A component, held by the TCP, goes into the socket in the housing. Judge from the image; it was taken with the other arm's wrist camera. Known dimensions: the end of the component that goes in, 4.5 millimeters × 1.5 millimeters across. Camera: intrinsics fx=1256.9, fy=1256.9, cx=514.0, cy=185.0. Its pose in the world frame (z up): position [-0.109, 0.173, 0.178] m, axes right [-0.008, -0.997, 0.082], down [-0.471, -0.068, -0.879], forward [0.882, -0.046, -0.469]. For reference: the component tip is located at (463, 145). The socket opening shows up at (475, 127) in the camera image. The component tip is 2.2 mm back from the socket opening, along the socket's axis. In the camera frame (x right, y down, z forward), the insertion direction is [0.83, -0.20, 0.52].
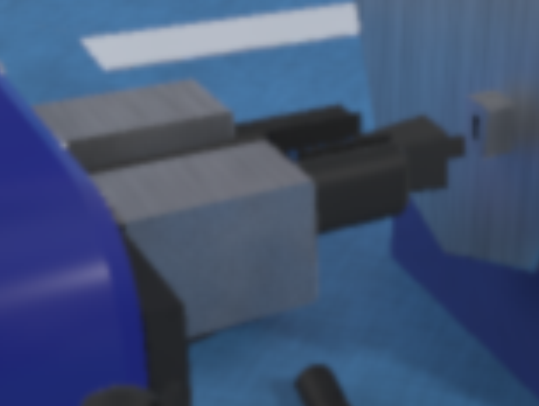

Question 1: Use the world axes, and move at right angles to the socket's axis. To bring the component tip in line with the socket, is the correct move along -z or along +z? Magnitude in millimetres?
+z, 3.6 mm
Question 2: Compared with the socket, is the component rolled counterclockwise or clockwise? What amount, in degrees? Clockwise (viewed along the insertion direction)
Hard to tell from this view: probably between 56° clockwise and 14° counterclockwise. A closer look or another angle would help.
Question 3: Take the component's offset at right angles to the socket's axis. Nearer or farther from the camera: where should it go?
nearer
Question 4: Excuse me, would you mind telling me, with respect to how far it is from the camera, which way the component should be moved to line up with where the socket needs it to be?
Nearer the camera
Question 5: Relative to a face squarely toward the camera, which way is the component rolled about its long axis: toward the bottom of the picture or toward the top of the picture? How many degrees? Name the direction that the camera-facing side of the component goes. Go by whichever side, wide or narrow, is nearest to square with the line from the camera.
Hard to tell from this view: somewhere between 6° down and 76° down. A closer look or another angle would help.
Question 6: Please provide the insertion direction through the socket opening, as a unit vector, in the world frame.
[0.55, -0.83, 0.00]
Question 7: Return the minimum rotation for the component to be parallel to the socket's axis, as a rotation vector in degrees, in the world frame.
[1, 1, 3]
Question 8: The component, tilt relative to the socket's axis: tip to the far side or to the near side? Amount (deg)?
Near side, 3°
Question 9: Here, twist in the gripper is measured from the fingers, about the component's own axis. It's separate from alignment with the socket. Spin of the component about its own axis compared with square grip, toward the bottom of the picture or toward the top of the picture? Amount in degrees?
Can't tell exactly from this view: probably between 20° up and 50° down. A closer look or another angle would help.
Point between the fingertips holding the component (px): (375, 156)
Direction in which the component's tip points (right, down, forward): [0.86, -0.20, 0.47]
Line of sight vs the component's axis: 64°
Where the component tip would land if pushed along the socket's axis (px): (473, 143)
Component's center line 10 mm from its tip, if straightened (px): (419, 154)
